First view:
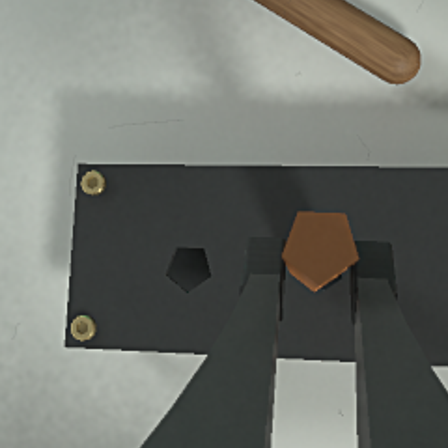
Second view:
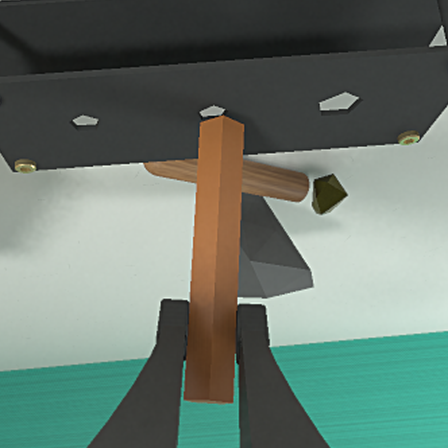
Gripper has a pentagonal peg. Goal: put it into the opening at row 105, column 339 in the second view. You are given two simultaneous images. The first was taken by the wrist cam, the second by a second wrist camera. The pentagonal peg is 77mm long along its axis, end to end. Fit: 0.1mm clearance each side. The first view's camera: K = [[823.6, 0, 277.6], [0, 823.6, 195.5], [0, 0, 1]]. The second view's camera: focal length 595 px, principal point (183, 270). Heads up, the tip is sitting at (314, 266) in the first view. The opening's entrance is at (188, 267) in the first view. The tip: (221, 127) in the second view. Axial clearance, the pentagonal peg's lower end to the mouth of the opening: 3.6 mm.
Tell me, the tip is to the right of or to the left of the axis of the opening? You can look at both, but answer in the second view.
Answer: left

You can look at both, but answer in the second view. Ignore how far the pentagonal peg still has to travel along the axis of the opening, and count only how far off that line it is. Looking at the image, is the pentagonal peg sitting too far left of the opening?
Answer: Yes

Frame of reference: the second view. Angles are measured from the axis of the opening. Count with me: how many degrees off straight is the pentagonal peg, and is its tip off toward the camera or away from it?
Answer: 2.1 degrees, away from the camera.

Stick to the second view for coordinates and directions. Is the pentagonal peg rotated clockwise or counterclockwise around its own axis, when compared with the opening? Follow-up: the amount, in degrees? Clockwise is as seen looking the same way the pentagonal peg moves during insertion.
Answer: 0.0 degrees

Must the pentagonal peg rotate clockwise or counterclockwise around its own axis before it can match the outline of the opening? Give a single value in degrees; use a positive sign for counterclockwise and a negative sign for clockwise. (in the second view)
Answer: 0.0

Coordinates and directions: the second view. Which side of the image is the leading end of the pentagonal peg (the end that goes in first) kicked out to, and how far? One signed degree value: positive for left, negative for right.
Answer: -7.8°
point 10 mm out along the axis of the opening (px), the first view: (177, 265)
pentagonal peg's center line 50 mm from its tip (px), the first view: (317, 254)
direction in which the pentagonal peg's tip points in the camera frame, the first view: [0.03, 0.13, 0.99]
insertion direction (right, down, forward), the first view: [0.17, 0.14, 0.98]
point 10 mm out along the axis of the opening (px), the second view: (344, 136)
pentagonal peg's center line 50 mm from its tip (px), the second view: (213, 296)
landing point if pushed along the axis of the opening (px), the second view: (220, 116)
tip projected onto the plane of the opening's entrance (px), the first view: (316, 266)

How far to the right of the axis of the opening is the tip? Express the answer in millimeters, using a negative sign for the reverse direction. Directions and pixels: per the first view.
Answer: +34.2

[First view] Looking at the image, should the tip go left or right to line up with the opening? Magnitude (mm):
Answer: left, 34.2 mm
